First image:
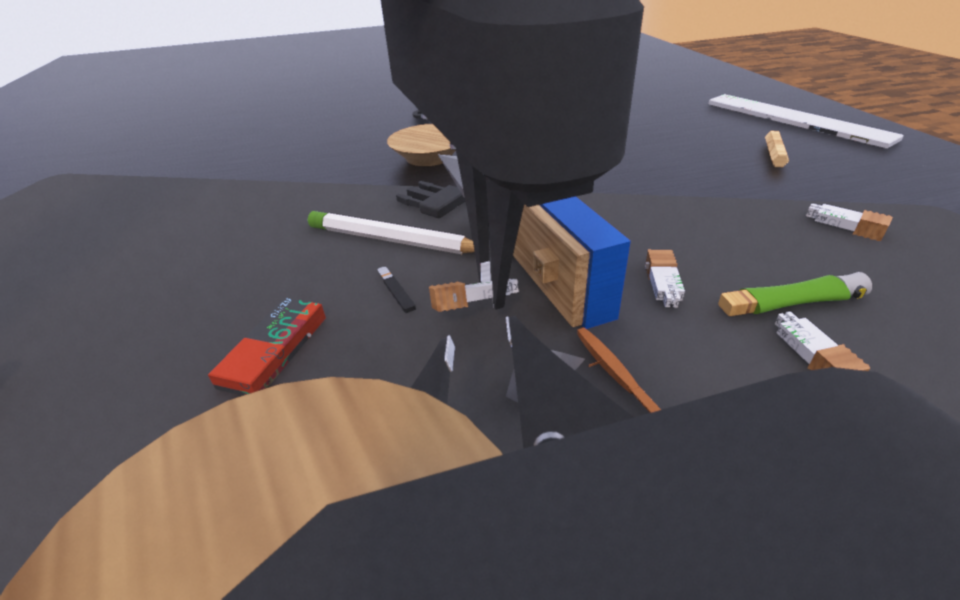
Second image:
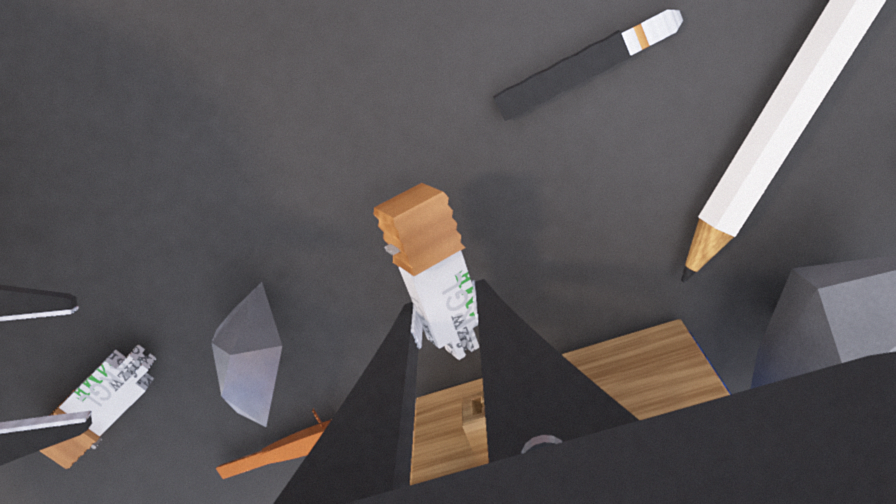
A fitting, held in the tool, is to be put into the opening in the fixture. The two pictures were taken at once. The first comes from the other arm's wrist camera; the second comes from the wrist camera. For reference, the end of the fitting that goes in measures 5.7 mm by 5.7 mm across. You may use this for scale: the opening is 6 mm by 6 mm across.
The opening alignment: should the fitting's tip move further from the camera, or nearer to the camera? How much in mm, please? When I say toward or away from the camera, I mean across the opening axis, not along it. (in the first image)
2.8 mm nearer
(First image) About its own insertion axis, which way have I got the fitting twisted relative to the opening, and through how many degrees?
Counterclockwise, through 29 degrees.
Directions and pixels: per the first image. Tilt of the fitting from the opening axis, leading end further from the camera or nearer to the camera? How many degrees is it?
1 degree further
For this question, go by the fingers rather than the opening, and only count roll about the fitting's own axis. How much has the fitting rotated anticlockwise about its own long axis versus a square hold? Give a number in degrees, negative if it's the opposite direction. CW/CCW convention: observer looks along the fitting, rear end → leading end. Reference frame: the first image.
29
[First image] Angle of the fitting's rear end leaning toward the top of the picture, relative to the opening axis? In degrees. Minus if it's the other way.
5
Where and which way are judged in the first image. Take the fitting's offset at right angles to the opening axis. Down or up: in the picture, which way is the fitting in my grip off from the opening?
down
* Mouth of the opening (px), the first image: (537,267)
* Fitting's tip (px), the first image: (515,285)
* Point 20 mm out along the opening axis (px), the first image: (497,278)
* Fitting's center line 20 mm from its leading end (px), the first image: (474,292)
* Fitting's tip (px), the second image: (462,349)
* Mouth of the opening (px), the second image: (484,403)
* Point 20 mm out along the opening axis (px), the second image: (455,330)
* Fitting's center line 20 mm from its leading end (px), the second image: (436,277)
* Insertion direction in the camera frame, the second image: [0.34, 0.87, 0.37]
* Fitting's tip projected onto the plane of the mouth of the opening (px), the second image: (479,389)
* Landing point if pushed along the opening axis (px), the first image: (538,279)
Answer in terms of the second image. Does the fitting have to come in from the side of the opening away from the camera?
Yes
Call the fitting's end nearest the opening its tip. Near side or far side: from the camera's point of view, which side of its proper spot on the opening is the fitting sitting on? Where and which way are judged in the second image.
Far side
